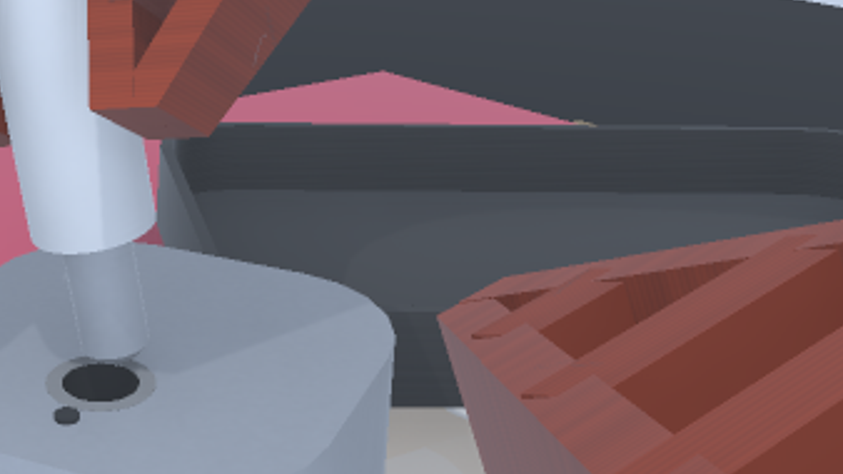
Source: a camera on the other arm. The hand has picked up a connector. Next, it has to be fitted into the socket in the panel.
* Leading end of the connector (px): [117, 352]
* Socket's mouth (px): [100, 382]
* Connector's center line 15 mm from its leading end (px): [84, 179]
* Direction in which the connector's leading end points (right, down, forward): [0.20, 0.90, 0.39]
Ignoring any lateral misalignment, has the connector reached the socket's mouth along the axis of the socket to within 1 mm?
Yes
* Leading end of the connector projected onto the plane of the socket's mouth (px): [117, 360]
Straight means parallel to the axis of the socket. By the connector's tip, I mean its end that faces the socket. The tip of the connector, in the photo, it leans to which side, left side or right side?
right
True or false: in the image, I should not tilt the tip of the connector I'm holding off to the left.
False
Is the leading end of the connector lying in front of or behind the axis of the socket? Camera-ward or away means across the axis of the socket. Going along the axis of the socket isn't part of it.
Behind
